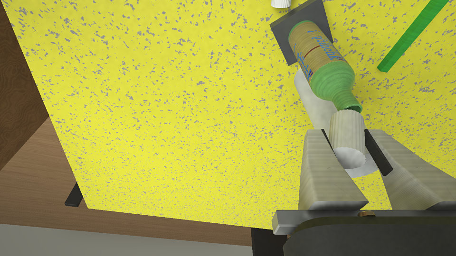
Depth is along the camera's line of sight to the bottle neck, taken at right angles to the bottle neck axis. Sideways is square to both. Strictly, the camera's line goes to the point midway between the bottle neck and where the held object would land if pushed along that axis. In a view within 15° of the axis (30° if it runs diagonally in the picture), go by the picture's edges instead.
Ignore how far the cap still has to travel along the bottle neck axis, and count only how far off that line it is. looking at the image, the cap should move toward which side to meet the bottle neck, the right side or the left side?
the right side

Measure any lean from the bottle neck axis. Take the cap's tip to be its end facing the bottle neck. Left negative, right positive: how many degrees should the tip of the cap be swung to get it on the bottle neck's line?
-17°

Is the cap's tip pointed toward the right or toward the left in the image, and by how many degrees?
Toward the right, 17°

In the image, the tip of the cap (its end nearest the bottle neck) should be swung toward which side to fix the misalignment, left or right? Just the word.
left
